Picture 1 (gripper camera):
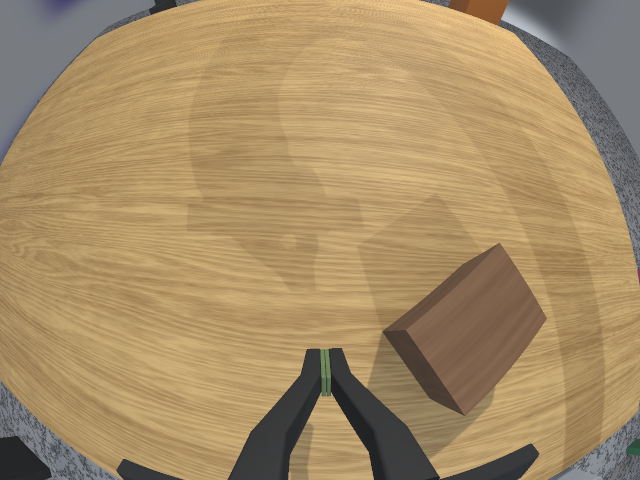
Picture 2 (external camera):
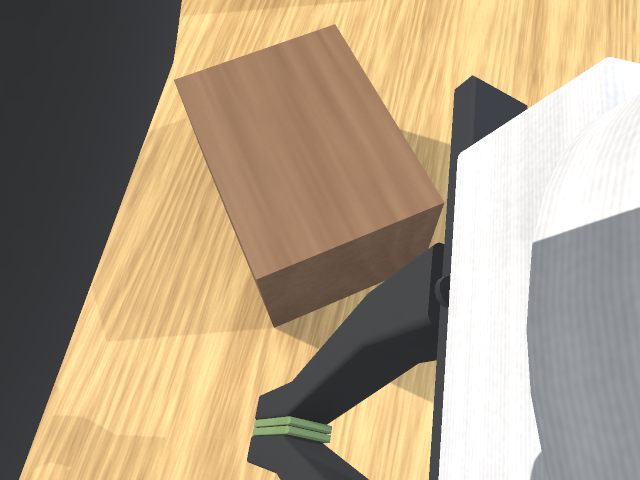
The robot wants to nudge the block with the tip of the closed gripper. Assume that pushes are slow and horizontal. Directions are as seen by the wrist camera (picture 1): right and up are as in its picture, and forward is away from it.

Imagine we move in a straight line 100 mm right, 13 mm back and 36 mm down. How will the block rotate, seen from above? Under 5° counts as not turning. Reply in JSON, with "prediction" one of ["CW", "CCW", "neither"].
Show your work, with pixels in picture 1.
The push goes from [324, 358] to [497, 401].
In picture 1, it goes mostly right.
The center of mass is at [467, 328]. Projected to the push's height, it's at [482, 326].
The push's line passes below the center of mass.
Pushing right, below the center of mass, turns it counterclockwise.
Answer: {"prediction": "CCW"}
